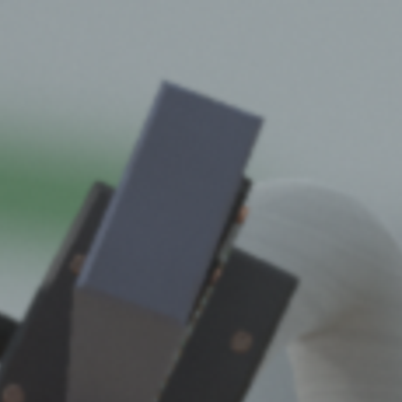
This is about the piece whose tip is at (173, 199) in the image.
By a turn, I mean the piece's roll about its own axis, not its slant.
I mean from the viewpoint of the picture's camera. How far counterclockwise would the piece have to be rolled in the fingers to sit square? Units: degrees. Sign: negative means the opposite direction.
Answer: -5.0
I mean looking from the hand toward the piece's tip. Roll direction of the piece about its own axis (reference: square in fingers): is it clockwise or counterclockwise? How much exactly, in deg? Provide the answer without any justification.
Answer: 5.0° clockwise
